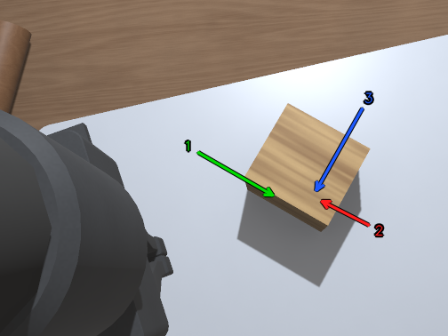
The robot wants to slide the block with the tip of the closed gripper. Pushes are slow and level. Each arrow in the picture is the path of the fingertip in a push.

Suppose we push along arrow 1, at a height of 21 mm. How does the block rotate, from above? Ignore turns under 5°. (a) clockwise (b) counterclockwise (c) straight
b
